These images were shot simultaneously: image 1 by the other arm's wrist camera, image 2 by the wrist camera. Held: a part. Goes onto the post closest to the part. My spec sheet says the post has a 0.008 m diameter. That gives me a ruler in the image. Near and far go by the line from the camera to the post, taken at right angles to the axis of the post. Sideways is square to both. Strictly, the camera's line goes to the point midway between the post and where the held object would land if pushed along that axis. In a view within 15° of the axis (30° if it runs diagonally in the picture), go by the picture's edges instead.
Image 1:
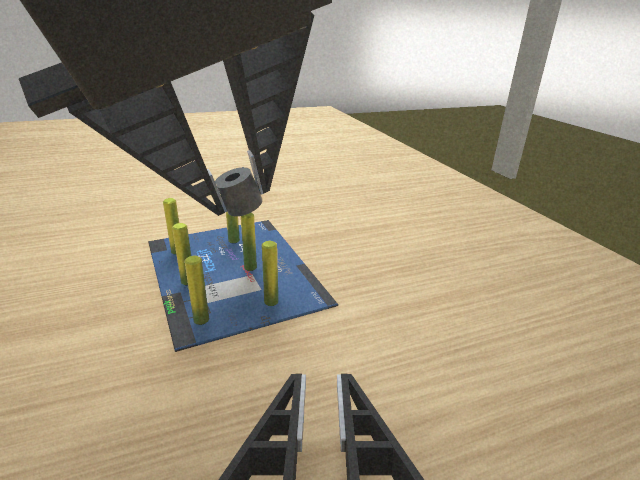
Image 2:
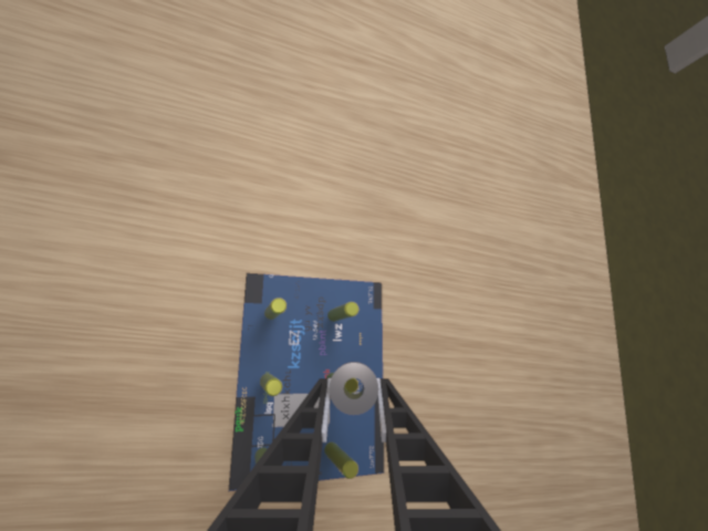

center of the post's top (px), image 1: (247, 214)
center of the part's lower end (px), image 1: (245, 205)
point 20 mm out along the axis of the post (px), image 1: (245, 182)
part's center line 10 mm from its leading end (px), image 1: (238, 191)
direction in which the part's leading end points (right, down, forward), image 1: [0.27, 0.78, 0.57]
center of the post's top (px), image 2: (351, 385)
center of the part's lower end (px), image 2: (353, 384)
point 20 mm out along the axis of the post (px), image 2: (365, 389)
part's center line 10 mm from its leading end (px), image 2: (353, 386)
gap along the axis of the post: 0.005 m
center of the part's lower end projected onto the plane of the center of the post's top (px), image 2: (350, 383)
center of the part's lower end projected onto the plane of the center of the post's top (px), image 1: (245, 213)
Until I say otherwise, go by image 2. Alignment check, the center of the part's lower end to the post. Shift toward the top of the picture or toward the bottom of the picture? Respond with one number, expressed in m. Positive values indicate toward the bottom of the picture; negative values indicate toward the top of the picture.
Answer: 0.001
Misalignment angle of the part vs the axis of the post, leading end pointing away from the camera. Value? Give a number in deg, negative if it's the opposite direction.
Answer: 18.1
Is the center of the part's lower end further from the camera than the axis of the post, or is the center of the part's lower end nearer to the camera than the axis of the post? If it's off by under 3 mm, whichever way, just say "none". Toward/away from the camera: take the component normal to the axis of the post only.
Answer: none
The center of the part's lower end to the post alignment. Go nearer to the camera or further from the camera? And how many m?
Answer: further, 0.001 m
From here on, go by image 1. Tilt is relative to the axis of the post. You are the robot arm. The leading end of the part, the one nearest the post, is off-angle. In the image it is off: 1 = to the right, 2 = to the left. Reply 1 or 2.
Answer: 1
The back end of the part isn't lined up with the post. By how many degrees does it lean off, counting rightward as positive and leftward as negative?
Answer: -18.2°
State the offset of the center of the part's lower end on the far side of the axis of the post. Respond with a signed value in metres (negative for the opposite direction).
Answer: 0.001
